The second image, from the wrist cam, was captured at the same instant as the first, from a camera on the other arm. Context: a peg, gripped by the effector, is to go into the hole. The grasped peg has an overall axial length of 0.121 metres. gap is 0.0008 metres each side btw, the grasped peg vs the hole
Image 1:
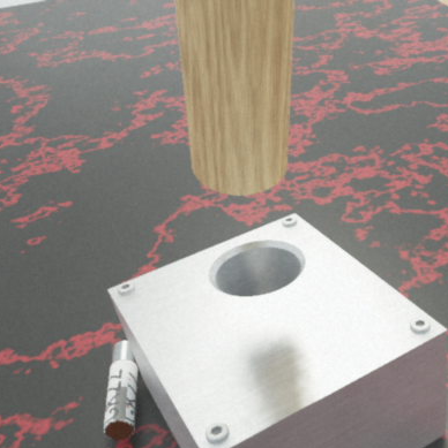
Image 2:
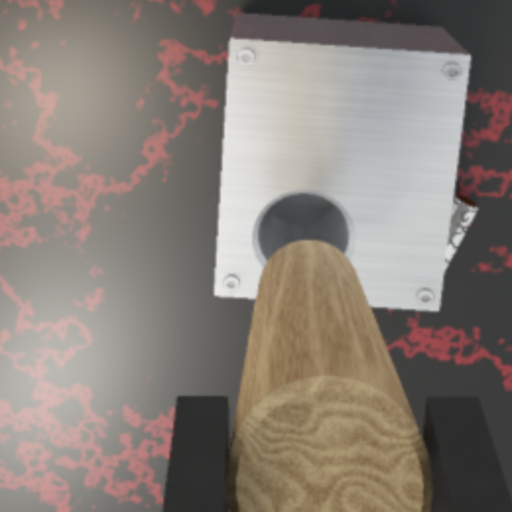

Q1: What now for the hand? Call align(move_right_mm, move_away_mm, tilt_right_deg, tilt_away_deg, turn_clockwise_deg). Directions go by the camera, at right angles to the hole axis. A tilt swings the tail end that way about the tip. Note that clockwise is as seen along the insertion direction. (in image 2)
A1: align(-0.3, 2.9, 0, 17, 0)
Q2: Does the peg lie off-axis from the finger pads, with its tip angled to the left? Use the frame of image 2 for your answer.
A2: No
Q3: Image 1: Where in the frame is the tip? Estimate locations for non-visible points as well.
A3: [240, 167]
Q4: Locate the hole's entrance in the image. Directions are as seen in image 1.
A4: [257, 266]
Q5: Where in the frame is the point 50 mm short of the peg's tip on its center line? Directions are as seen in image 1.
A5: [235, 11]
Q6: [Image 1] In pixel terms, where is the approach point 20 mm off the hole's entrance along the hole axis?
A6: [246, 218]
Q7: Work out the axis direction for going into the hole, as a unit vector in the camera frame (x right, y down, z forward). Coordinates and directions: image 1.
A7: [0.12, 0.80, 0.58]
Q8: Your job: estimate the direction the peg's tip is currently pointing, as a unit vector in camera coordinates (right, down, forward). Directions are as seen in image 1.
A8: [-0.07, 0.66, 0.75]
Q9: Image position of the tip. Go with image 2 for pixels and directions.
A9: [309, 290]
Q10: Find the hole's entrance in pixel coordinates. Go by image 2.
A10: [303, 238]
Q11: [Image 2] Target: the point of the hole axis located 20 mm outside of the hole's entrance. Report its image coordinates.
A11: [306, 267]
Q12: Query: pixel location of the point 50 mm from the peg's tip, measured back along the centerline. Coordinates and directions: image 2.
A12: [314, 341]
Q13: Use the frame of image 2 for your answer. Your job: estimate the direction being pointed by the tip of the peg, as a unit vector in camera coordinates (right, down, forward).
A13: [0.04, 0.08, 1.00]
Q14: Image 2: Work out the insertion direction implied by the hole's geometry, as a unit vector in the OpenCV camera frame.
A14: [0.02, -0.21, 0.98]
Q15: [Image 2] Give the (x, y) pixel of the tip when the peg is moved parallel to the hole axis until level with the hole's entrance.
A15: [303, 230]
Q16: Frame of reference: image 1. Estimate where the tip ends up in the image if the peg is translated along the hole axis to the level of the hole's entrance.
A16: [261, 270]
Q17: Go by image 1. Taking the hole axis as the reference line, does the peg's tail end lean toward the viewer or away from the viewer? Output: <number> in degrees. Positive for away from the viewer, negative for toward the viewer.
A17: -15
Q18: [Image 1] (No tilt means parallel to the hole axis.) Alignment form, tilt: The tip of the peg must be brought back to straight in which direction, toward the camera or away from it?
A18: The tip must be brought back 15° toward the camera.
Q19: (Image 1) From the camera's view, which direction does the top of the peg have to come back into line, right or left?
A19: Left
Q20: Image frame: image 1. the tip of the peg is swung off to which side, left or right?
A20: left
